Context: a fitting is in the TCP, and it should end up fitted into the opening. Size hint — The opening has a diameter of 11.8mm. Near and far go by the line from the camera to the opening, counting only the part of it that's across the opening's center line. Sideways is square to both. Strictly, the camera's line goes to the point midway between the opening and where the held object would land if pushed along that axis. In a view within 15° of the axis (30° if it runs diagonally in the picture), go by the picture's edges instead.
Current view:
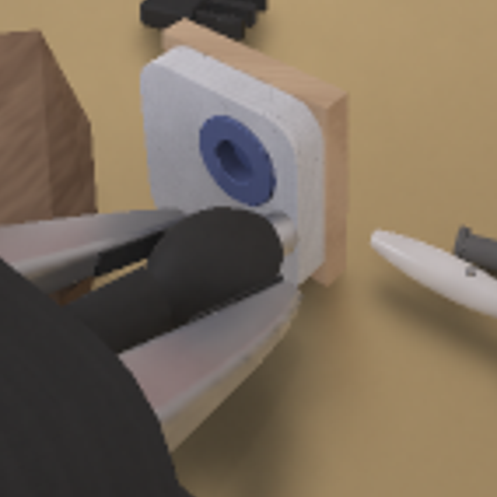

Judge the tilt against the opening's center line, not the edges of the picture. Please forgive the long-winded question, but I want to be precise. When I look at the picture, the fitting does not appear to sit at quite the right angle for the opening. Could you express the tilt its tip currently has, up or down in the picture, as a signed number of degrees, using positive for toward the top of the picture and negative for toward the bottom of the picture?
-11°

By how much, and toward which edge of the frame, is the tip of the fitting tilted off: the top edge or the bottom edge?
11° toward the bottom edge

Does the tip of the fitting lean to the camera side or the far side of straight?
It leans to the camera side, by 8°.

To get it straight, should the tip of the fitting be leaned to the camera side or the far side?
Lean it 8° to the far side.

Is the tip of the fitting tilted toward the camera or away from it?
toward

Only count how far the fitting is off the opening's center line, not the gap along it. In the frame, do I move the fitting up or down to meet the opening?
up

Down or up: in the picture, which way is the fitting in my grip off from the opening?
down

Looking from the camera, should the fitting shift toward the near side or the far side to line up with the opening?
Far side

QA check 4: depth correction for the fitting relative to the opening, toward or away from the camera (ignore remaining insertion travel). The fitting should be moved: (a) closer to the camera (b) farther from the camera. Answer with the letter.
b
